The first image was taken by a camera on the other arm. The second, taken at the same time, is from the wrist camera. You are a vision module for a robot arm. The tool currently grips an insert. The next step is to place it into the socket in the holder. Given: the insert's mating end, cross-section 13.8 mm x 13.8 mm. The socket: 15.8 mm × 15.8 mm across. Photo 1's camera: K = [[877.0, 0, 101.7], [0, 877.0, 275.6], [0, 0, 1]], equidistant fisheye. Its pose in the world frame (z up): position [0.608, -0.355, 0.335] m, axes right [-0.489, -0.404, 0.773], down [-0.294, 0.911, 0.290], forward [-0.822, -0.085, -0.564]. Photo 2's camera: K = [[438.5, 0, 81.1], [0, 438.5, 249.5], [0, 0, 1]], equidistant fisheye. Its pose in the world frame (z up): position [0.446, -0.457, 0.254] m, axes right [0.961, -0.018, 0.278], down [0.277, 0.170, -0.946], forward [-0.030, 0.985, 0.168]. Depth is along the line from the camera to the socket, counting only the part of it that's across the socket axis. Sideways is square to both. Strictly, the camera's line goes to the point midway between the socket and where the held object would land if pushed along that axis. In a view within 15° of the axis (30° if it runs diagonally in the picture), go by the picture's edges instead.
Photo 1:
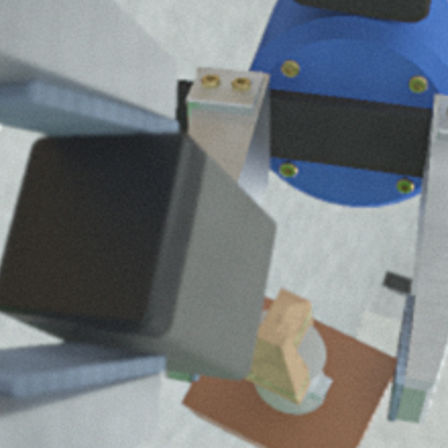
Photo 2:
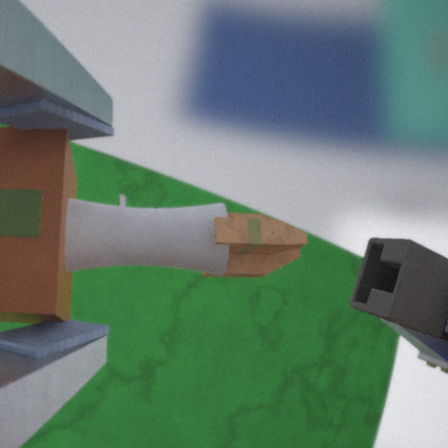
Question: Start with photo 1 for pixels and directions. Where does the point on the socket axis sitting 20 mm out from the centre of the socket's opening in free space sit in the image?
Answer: [252, 334]
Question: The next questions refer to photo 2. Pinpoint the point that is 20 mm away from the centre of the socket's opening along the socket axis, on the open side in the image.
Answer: [316, 249]
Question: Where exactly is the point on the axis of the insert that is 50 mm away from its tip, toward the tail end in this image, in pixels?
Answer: [77, 234]
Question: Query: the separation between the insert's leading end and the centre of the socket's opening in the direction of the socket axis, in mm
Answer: 26 mm
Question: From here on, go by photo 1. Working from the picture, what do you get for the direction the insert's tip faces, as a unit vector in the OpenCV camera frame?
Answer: [-0.26, -0.29, -0.92]
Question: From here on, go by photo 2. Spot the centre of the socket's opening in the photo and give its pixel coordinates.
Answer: [378, 274]
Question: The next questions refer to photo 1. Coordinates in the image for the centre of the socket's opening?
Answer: [190, 292]
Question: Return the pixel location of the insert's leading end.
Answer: [272, 320]
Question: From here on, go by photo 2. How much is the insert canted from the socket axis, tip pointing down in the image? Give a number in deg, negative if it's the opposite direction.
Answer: -17
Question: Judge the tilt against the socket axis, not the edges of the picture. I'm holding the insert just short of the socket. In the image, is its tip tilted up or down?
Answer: Up
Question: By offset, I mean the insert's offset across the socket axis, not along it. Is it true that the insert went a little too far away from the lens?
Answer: No
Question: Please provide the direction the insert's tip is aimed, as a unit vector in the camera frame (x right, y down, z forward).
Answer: [1.00, 0.03, -0.07]
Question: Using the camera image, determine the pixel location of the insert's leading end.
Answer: [301, 241]
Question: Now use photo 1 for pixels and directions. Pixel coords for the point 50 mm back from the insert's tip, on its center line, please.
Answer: [289, 380]
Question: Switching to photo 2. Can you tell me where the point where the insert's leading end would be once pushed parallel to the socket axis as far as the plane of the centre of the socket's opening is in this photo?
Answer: [386, 276]
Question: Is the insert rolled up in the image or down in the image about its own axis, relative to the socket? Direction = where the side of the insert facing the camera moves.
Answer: Up
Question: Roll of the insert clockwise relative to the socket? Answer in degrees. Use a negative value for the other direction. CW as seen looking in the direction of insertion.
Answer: -16
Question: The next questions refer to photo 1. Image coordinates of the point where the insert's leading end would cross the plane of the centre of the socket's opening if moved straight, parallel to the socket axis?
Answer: [196, 264]
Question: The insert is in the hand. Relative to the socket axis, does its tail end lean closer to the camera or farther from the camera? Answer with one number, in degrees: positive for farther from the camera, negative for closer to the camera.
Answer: 15
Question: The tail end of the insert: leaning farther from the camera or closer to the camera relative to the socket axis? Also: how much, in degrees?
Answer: Farther, 15 degrees
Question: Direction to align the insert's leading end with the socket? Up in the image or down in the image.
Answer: Down
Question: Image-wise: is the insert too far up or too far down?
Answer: Too far up
